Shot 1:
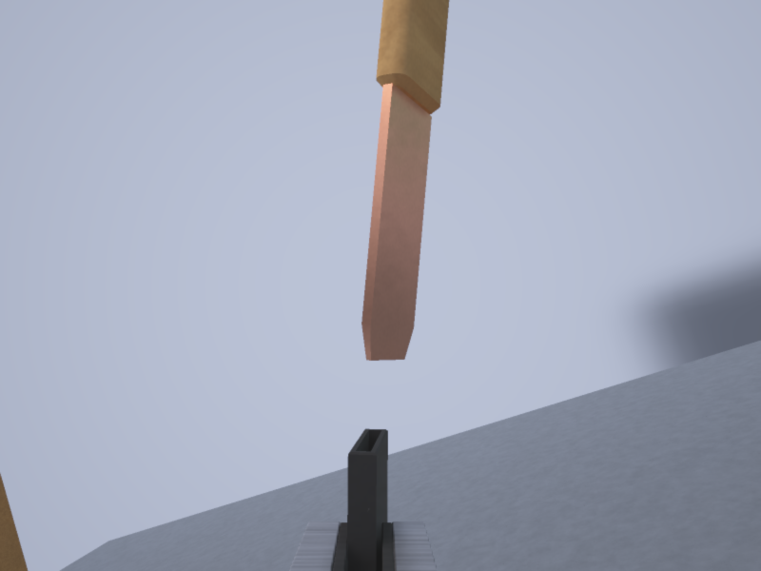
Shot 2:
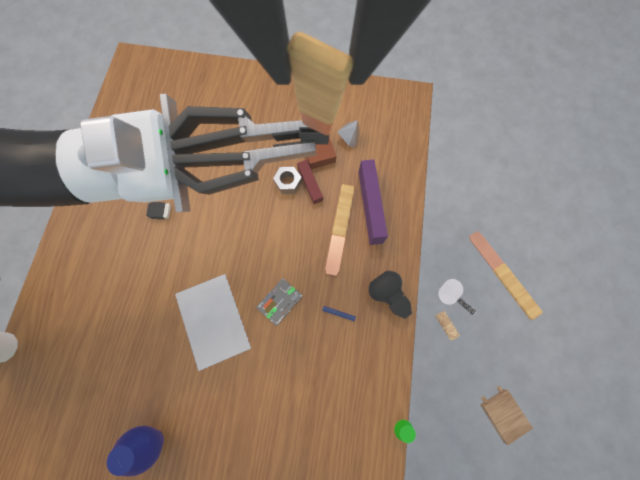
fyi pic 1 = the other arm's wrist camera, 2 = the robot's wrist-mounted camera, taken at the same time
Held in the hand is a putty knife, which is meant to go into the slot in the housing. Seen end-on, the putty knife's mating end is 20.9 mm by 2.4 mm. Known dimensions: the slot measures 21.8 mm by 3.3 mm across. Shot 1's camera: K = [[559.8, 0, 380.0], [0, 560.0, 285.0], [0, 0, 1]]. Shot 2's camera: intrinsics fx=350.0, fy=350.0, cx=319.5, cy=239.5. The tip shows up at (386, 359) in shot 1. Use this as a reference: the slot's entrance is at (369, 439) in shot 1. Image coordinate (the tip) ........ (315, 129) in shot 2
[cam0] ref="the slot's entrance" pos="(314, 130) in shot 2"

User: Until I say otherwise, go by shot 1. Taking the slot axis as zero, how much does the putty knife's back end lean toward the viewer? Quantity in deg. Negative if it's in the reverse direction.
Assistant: -1
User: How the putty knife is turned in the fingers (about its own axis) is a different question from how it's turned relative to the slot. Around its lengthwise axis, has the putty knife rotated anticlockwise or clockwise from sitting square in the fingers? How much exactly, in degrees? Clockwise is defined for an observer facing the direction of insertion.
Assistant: 24 deg clockwise
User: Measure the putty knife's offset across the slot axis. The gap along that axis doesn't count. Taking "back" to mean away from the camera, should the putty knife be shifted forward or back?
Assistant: forward
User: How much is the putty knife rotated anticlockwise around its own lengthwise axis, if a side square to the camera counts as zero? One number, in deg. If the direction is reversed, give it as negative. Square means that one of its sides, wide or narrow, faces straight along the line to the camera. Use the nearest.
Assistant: -29
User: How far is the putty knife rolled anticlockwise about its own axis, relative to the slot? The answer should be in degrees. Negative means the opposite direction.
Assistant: -24
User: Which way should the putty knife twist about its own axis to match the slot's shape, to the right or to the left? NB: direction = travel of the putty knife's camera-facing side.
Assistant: Right
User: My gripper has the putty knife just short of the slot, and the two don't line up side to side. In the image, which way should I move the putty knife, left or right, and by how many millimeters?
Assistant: Left, 3.8 mm
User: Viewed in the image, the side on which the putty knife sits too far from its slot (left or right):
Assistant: Right
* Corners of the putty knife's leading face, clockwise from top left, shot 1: (366, 360), (400, 359), (404, 359), (370, 360)
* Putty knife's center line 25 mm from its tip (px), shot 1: (395, 254)
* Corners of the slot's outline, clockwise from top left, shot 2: (300, 128), (327, 128), (327, 132), (300, 132)
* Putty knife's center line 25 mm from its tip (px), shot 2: (316, 123)
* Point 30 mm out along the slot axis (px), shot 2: (313, 120)
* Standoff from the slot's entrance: 18.3 mm
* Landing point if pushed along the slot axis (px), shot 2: (316, 135)
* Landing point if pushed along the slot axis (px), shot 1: (386, 438)
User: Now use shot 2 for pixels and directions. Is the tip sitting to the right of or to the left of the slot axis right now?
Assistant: Right
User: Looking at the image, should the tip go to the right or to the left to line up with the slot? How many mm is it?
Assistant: 1.7 mm left
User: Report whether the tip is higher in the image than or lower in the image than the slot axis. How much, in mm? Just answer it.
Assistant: 3.6 mm lower
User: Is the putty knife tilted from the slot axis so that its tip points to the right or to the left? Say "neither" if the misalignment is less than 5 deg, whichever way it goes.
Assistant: neither
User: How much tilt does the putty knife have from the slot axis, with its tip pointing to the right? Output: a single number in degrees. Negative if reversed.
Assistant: -1
